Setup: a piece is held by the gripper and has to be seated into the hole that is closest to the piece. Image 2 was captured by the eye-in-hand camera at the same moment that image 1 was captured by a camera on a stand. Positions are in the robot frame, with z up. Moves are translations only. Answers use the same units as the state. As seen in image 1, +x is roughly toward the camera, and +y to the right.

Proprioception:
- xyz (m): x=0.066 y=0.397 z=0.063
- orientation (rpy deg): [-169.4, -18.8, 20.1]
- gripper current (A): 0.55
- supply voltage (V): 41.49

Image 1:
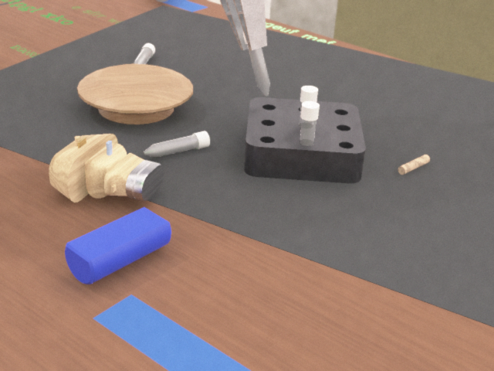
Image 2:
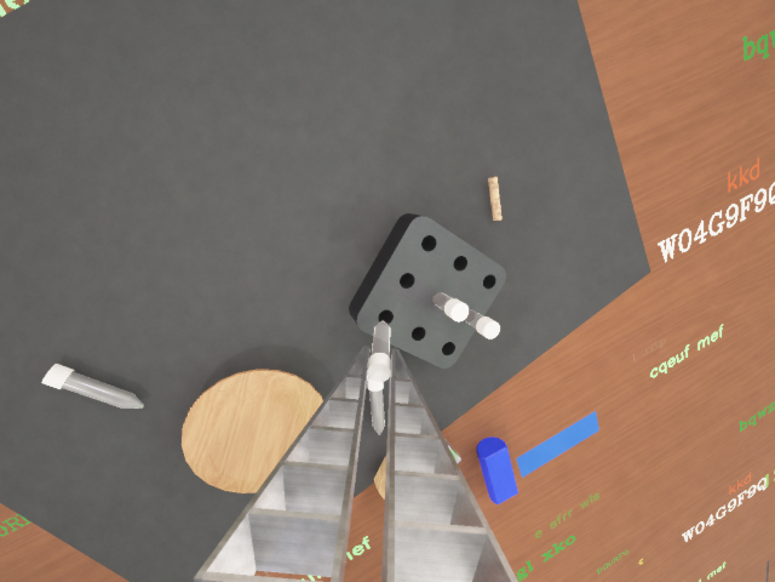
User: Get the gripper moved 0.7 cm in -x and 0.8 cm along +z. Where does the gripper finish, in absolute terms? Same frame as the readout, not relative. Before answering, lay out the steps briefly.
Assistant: Now at x=0.066 y=0.397 z=0.063
Move by x=-0.007 y=0.000 z=0.008
x: 0.066 - 0.007 = 0.059
y: 0.397 + 0.000 = 0.397
z: 0.063 + 0.008 = 0.071
Final answer: x=0.059 y=0.397 z=0.071
